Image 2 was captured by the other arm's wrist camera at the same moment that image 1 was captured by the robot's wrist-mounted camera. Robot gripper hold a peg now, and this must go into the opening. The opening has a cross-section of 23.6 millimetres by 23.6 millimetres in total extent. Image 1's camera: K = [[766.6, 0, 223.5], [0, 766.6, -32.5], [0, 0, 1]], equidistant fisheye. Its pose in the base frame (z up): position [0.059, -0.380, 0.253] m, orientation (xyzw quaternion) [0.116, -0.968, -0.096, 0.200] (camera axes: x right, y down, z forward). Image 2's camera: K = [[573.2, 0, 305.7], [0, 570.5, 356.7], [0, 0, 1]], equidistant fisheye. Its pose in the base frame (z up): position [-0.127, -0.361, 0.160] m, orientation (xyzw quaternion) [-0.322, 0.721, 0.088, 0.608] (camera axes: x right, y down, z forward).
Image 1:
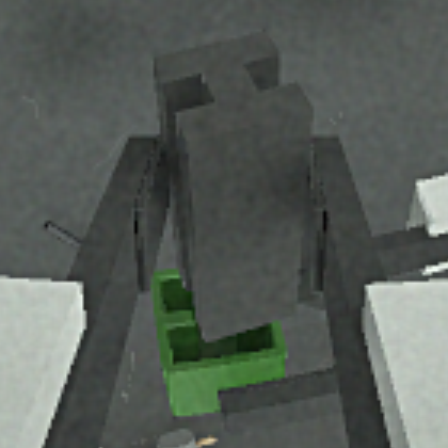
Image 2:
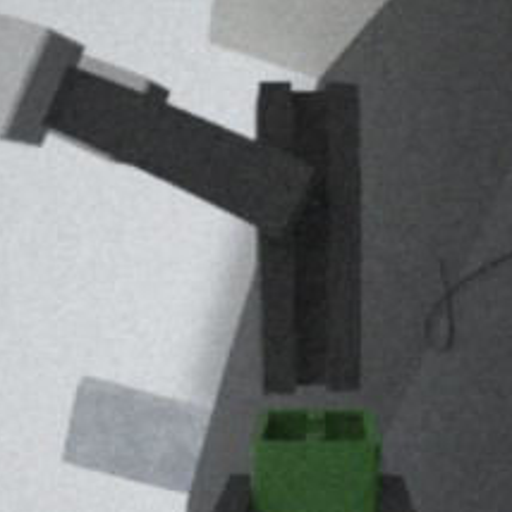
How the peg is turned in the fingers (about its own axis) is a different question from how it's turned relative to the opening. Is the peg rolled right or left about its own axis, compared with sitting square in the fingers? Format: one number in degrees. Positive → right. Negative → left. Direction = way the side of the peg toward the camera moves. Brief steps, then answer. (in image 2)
Across its tip, its midline runs from [261, 383] to [351, 379]
Square in the fingers, that would run from [263, 379] to [351, 383]
So it's rolled about 20° right
Answer: 20
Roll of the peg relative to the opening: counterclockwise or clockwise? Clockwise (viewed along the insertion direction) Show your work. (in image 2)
Across its tip, its midline runs from [261, 383] to [351, 379]
Matched to the opening, that would run from [261, 381] to [351, 381]
So it's rolled about 9° counterclockwise
Answer: counterclockwise
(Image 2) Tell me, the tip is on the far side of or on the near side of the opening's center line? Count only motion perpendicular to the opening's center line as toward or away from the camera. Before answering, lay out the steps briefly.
Image 2: tip at [306, 381], opening at [316, 424]
Image 1: tip at [235, 291], opening at [215, 312]
Let g be the gap along the axis, d the offset away from image 2's camera, and s the offset to the right in image 2
s ≈ -2.2 mm
In image 2 it looks 9.9 mm out along the axis: 0.96 g + 0.3 d = 9.9
In image 1 it looks 4.7 mm across the axis (right is positive): -0.99 d - 0.11 s = 4.7
Solving: g = 11.7 mm, d = -4.5 mm
Answer: near side
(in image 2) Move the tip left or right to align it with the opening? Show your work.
Tip at [306, 381], opening at [316, 424]
Gap along the axis ≈ 11.8 mm
Pushed straight in, it lands at [306, 430]
Its miss has a component of 9.5 px left
Scale that way ≈ 4.23 px/mm
Offset = 9.5 / 4.23 = 2.2 mm
Answer: right
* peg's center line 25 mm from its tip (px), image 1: [233, 228]
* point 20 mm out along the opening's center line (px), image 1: [211, 267]
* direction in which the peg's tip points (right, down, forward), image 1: [0.02, 0.82, 0.57]
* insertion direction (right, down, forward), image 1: [0.03, 0.82, 0.57]
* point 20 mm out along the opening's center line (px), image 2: [316, 342]
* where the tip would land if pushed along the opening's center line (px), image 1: [236, 316]
